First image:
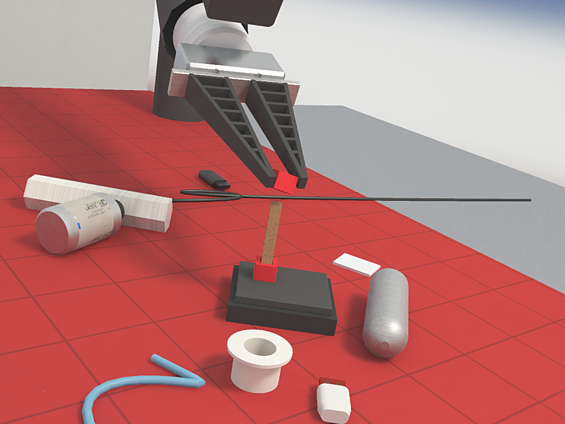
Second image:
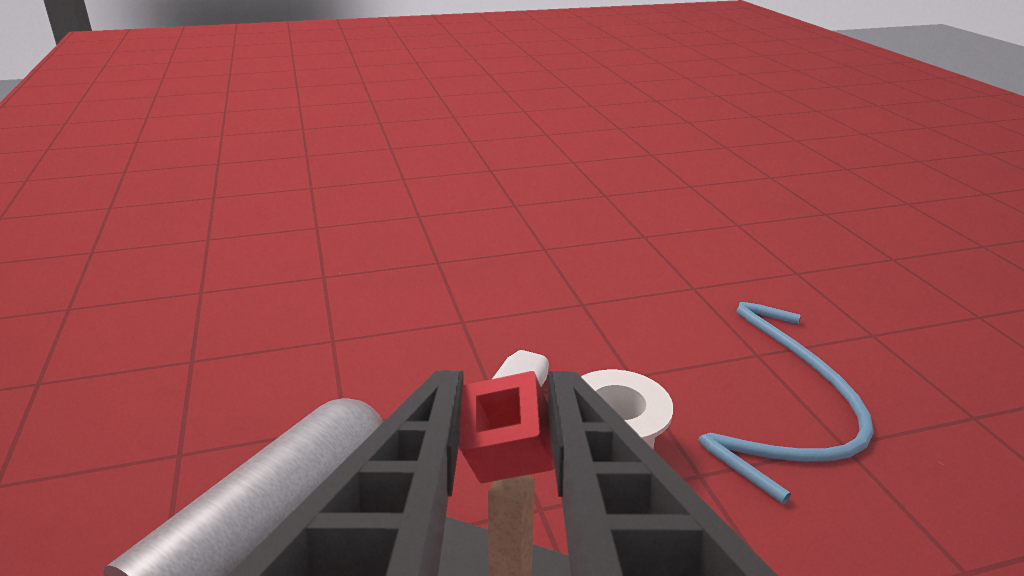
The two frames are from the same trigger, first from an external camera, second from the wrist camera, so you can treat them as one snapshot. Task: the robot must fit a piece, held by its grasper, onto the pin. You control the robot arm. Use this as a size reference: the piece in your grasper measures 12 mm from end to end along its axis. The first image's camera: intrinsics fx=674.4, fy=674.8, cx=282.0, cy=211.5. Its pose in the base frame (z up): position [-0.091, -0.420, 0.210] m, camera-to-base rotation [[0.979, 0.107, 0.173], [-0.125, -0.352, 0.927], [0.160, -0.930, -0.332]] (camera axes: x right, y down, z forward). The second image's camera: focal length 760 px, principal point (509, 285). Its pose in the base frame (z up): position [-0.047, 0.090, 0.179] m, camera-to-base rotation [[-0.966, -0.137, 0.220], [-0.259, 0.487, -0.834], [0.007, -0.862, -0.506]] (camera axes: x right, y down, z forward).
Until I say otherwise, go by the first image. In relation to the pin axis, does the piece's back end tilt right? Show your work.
Leading end at (278, 190)
10 mm back along its center line: (283, 175)
If it were straight, that would be at (280, 175)
The difference has a component of 2.6 px right
At about 1.57 px/mm, that's 2.6 / 1.57 = 1.7 mm
Its back end leans asin(1.7 / 10) = 10° that way, so its leading end points left
So: Yes

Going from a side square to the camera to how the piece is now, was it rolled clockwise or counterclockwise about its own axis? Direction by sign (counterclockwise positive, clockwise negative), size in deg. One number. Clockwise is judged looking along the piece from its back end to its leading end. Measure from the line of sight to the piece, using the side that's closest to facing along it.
26

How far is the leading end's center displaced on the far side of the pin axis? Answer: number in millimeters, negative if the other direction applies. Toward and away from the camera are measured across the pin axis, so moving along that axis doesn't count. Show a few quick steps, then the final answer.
The first image: leading end at (278, 190), pin at (276, 203)
The second image: leading end at (515, 444), pin at (511, 484)
Let g be the gap along the axis, d the offset away from the first image's camera, and s the offset to the right in the first image
s ≈ -0.1 mm
In the first image it looks 8.5 mm out along the axis: 0.95 g + 0.32 d = 8.5
In the second image it looks 7.4 mm out along the axis: 0.71 g - 0.65 d + 0.29 s = 7.4
Solving: g = 9.4 mm, d = -1.2 mm
So: -1.2

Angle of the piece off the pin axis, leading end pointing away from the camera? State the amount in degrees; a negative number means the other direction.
-19

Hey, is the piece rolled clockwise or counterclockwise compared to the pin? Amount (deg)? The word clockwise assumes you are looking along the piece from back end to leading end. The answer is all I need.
22° counterclockwise

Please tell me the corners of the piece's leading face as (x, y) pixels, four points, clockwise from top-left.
(263, 185), (273, 188), (293, 195), (283, 192)

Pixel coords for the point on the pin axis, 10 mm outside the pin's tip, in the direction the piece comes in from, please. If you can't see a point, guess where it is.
(278, 188)

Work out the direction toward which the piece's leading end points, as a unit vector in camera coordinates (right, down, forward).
[-0.32, 0.95, 0.00]

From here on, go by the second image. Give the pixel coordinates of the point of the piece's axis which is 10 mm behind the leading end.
(500, 414)

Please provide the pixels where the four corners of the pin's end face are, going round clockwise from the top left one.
(501, 467), (534, 477), (522, 502), (487, 491)

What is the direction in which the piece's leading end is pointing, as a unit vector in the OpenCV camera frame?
[0.28, 0.69, 0.67]

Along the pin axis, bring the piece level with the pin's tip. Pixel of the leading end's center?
(514, 480)

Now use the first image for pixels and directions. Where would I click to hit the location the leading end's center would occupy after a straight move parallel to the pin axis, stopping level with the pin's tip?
(276, 203)

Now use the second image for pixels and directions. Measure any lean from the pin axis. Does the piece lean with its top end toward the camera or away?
toward
